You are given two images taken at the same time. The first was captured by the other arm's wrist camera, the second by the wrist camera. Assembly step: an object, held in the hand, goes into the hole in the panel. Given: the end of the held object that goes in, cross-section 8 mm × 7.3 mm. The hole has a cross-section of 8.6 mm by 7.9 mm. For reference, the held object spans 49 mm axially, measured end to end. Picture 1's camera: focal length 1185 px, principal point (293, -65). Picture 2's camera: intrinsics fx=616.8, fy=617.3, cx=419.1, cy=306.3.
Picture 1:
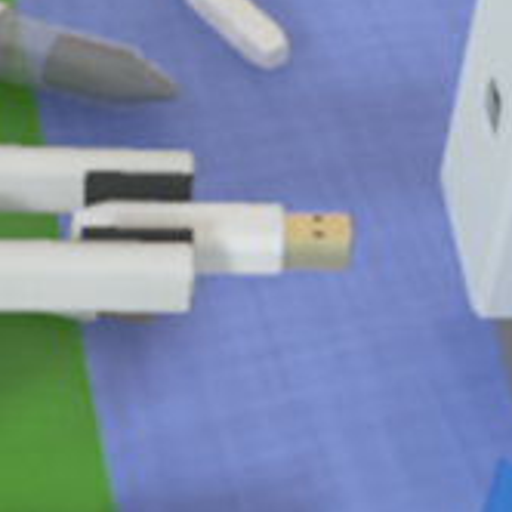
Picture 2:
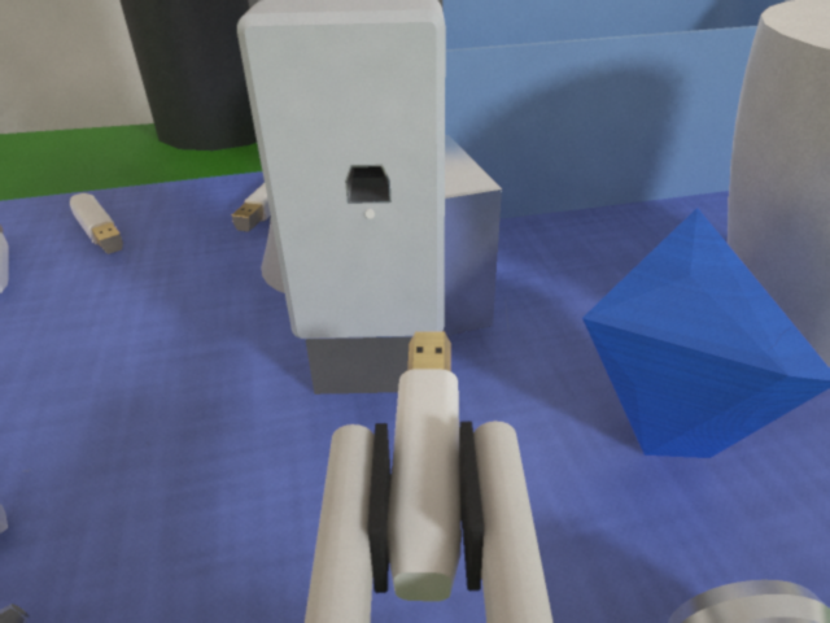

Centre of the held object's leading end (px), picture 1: (347, 240)
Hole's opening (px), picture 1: (493, 103)
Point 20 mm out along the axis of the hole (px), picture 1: (384, 104)
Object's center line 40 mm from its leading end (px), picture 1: (125, 236)
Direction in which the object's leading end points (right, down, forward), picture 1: [1.00, 0.03, 0.07]
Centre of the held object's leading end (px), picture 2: (430, 345)
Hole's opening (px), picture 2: (367, 184)
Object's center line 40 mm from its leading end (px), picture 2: (424, 525)
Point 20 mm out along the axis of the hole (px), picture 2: (361, 232)
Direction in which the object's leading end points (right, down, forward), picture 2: [0.03, -0.60, 0.80]
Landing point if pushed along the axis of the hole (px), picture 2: (427, 272)
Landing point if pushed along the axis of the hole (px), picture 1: (487, 237)
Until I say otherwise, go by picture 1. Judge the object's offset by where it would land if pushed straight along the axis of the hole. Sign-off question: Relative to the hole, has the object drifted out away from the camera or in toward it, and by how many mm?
Out away from the camera, 8.0 mm
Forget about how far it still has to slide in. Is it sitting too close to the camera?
No
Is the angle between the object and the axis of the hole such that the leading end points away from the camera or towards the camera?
Towards
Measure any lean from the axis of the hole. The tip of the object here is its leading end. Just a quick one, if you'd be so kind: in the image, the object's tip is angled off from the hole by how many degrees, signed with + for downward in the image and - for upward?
+2°
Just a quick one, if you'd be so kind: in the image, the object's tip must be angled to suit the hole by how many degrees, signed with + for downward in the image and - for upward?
-2°
